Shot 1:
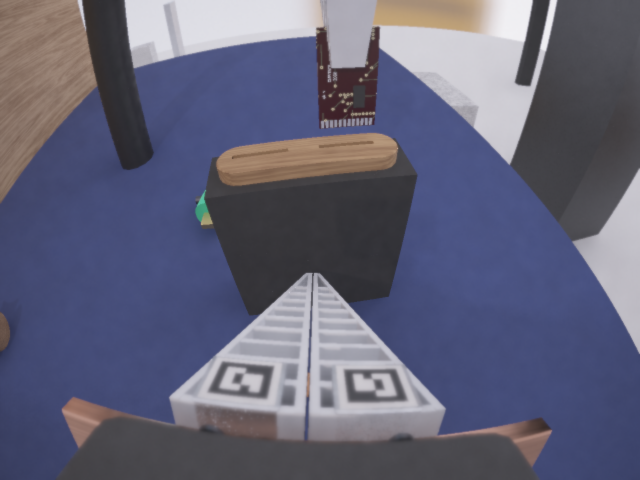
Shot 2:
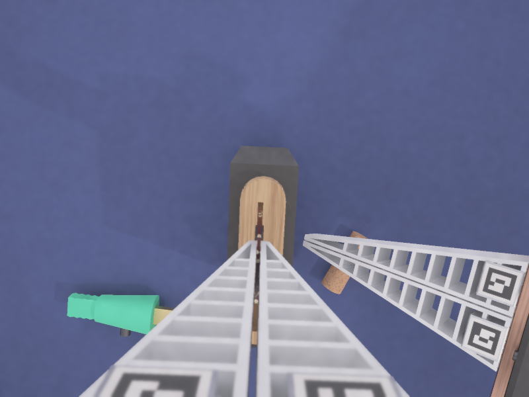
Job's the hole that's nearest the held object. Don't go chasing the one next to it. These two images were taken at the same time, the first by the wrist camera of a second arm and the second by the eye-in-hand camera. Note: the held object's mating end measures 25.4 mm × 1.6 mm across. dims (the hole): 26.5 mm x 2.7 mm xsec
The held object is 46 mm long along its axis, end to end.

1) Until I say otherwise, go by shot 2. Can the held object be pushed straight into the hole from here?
Yes. It's lined up and straight, so slide it straight in.
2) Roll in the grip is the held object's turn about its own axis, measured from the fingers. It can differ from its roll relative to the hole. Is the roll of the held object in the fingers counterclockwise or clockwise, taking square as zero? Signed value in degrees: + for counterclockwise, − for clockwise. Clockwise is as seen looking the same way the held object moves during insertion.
0
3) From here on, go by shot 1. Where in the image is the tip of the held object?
(347, 126)
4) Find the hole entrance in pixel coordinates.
(346, 144)
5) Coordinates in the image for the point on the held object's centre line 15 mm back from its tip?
(347, 96)
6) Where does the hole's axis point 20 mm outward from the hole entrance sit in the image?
(347, 106)
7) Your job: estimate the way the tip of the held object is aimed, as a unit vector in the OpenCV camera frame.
[0.03, 0.67, 0.74]
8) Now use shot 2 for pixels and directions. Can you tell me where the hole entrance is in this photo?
(259, 228)
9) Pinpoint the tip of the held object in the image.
(259, 234)
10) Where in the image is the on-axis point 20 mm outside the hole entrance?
(258, 241)
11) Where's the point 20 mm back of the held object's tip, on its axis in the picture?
(258, 247)
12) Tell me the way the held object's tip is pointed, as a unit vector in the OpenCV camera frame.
[-0.01, -0.19, 0.98]
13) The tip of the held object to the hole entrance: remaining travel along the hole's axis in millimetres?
10 mm
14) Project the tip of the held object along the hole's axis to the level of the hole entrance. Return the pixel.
(259, 228)
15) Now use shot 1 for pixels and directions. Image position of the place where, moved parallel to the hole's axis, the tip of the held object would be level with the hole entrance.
(346, 144)
